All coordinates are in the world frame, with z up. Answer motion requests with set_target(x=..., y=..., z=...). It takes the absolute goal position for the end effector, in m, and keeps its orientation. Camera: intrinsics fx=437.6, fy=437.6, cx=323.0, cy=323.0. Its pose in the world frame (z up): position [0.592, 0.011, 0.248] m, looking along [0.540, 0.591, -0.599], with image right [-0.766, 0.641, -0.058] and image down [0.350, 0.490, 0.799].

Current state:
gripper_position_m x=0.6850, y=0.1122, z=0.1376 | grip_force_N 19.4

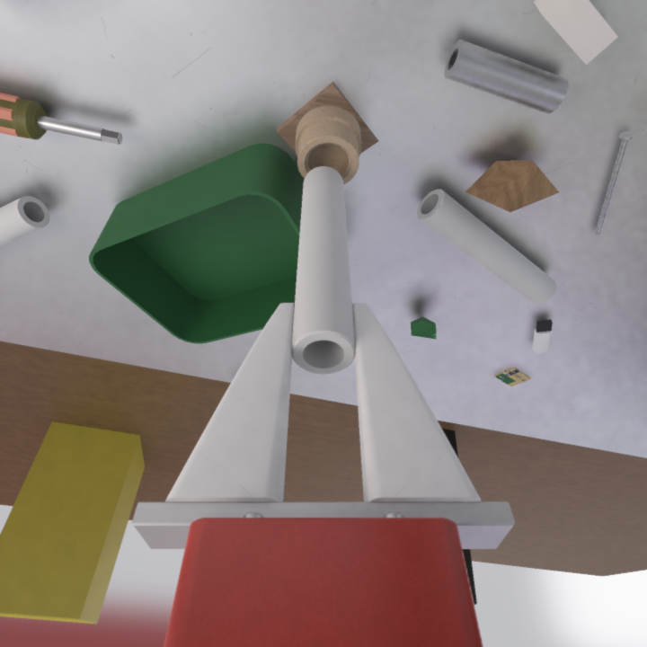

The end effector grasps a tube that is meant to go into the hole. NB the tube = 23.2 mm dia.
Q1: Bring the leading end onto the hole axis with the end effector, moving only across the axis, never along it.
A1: set_target(x=0.6779, y=0.1080, z=0.1379)
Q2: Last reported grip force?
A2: 19.4 N
